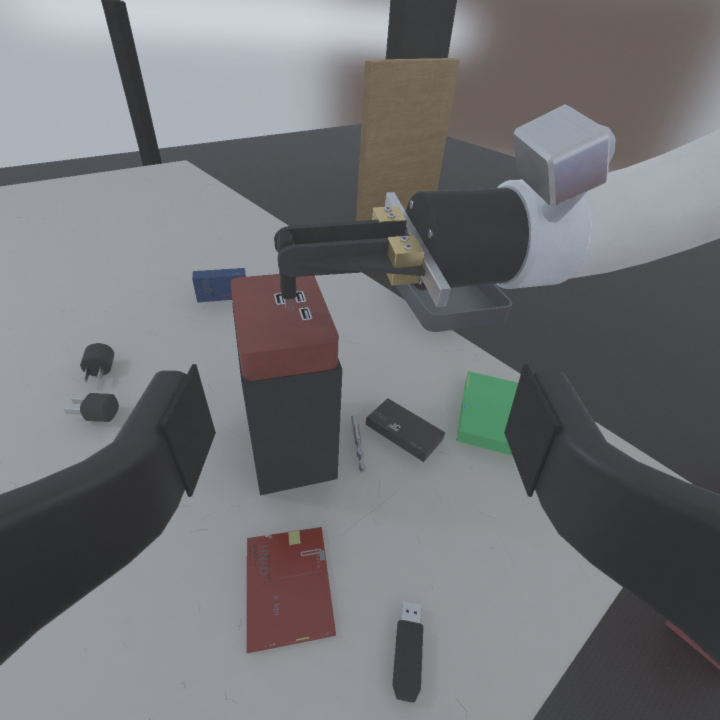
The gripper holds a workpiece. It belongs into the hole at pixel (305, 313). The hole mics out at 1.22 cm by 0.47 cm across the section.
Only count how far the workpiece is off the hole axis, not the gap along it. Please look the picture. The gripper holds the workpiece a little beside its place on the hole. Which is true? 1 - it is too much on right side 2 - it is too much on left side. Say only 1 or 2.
2
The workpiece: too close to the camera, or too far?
Too close
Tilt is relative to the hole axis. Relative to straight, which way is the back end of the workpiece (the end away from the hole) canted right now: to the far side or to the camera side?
Camera side
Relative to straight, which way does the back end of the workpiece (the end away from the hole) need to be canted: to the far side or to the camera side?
Far side
